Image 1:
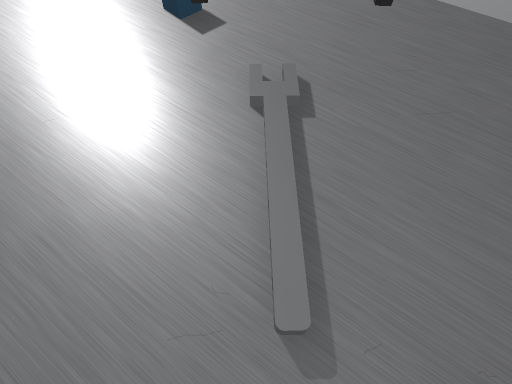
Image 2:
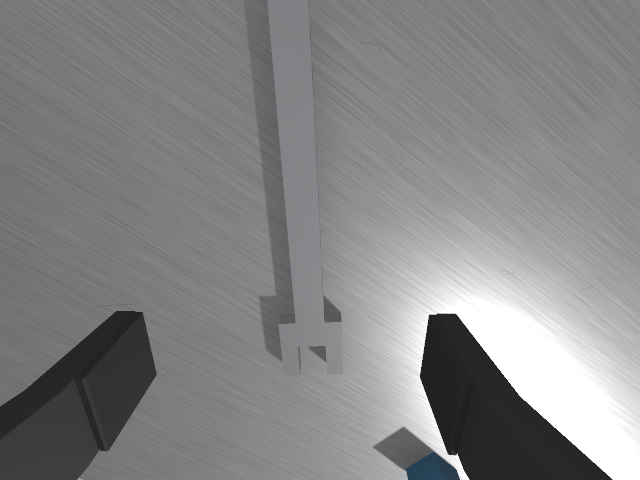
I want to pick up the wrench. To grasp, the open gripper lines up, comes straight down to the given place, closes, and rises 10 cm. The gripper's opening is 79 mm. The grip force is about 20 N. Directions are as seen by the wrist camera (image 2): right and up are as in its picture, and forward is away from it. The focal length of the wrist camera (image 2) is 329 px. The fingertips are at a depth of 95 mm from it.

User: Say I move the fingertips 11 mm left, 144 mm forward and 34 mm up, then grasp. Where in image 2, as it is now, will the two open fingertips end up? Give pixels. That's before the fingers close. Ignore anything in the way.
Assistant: (237, 234) and (345, 234)

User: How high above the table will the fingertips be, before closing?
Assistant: 6 mm

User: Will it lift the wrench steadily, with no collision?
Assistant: Yes
